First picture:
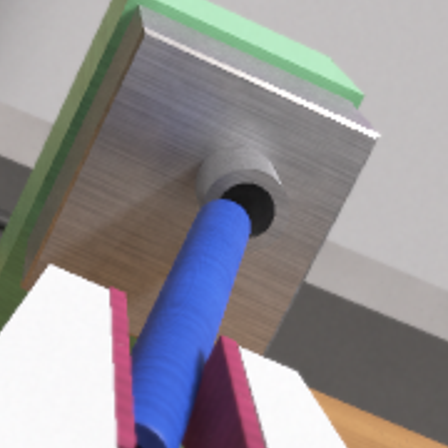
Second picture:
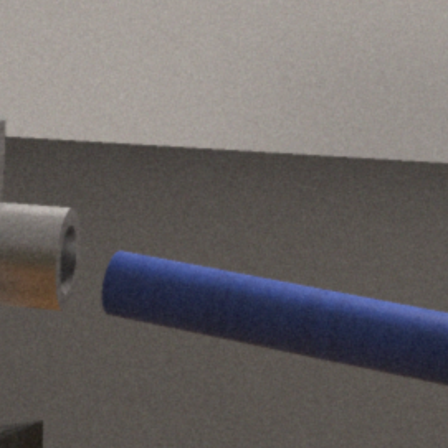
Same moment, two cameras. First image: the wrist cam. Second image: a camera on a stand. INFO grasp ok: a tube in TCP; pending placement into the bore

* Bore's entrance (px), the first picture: [245, 211]
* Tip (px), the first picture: [222, 226]
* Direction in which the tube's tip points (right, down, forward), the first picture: [0.20, -0.21, 0.96]
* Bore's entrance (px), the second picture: [68, 259]
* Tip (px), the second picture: [115, 283]
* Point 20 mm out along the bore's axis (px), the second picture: [232, 273]
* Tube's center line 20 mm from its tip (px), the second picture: [276, 315]
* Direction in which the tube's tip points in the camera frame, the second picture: [-0.89, -0.17, 0.43]
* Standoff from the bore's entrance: 6.7 mm
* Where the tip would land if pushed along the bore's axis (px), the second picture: [60, 278]
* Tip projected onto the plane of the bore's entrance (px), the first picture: [218, 212]
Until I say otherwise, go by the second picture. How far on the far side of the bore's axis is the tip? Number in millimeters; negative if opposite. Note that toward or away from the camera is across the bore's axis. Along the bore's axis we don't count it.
-3.2
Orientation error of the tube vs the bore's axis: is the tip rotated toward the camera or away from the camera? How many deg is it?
10° away
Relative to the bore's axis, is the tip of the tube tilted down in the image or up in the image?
Up
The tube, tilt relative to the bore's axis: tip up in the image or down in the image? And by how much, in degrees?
6° up
